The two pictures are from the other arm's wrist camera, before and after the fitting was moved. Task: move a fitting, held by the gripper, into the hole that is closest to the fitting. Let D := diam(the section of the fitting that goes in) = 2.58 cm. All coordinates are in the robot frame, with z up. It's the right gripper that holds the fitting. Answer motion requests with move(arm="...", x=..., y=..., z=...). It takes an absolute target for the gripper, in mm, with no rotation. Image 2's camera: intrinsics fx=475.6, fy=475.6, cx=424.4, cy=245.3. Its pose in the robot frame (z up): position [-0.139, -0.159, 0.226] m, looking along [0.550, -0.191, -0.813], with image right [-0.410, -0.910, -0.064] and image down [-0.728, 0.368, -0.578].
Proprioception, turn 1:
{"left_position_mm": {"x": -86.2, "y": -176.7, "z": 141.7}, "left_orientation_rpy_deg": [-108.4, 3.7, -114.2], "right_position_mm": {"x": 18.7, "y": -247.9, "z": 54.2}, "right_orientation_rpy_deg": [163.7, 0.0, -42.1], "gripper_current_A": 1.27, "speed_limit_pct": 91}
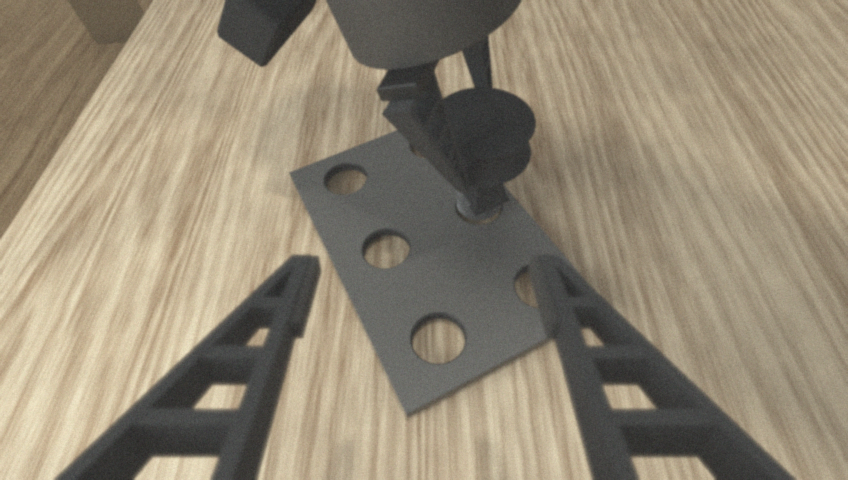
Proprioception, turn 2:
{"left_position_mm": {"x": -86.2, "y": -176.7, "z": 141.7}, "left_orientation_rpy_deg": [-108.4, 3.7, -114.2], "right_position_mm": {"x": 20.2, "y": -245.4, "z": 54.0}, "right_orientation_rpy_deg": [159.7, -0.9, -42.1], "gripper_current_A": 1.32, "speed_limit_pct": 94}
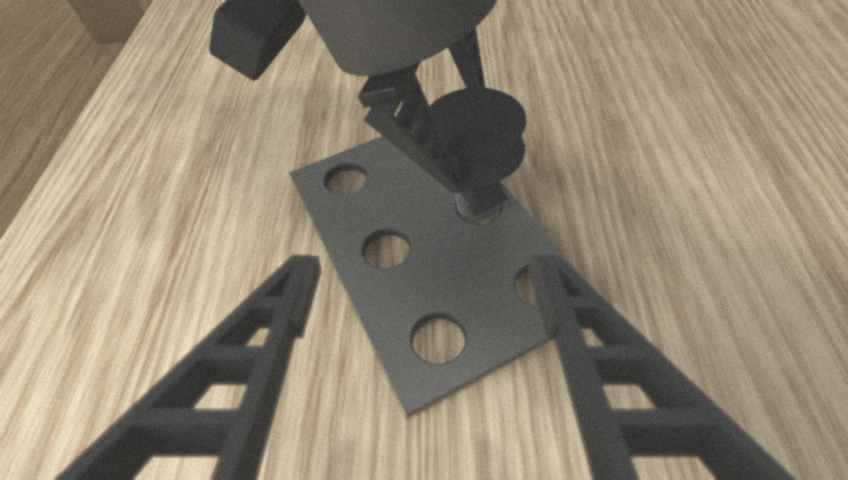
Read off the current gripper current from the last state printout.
1.32 A
